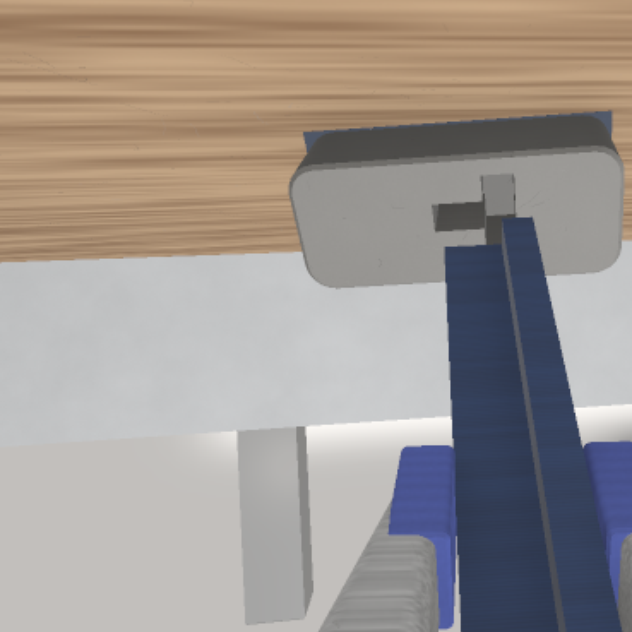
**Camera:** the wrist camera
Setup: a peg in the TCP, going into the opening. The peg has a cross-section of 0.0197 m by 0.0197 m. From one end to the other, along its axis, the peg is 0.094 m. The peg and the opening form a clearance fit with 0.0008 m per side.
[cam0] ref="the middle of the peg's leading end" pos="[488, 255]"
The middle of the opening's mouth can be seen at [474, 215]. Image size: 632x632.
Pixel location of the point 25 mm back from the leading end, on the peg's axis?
[497, 329]
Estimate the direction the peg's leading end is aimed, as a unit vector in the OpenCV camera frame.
[-0.07, -0.67, 0.74]
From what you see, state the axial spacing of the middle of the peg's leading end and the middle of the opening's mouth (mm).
23.2
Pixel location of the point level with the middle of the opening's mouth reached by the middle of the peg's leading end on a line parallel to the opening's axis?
[488, 214]
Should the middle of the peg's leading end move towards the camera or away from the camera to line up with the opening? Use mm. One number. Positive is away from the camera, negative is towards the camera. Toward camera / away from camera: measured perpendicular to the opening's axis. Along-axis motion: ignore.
0.5
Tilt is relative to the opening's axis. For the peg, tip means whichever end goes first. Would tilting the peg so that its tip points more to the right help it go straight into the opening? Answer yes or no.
yes
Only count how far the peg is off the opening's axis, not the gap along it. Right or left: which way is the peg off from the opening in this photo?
It's off to the right.
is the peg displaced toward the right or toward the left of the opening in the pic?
toward the right
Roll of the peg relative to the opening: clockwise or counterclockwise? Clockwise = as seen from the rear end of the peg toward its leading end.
Clockwise
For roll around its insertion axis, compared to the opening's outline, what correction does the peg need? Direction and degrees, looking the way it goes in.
Counterclockwise 3°
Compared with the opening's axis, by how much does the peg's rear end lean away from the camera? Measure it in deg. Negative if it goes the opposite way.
9
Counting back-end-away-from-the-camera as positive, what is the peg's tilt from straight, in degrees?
9 degrees
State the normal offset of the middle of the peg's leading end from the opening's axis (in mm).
3.5
